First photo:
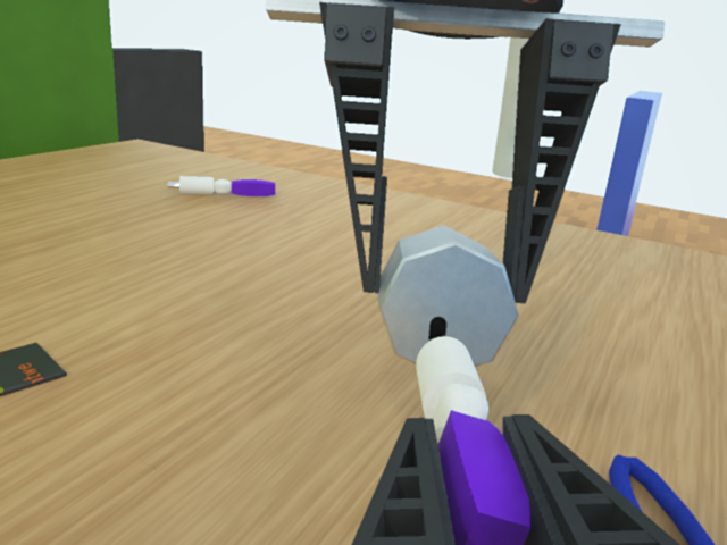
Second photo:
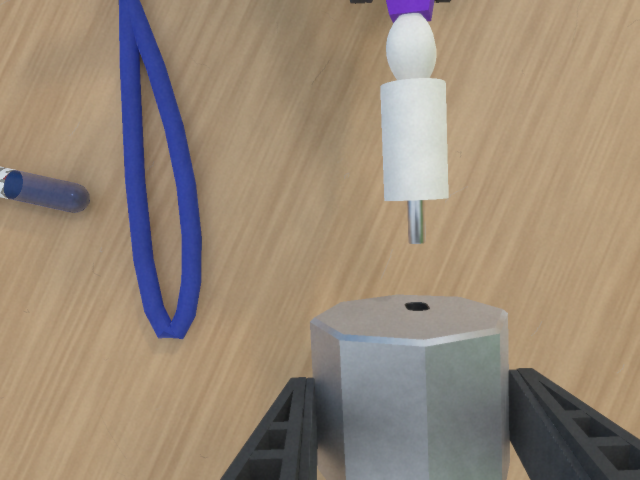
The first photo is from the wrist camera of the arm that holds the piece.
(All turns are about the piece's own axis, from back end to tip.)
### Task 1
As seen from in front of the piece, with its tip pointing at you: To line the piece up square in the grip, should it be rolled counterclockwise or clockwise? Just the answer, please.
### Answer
Clockwise
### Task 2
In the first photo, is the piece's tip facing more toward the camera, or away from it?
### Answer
Away
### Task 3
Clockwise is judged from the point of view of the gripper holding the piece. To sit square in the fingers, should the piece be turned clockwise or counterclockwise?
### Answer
Counterclockwise
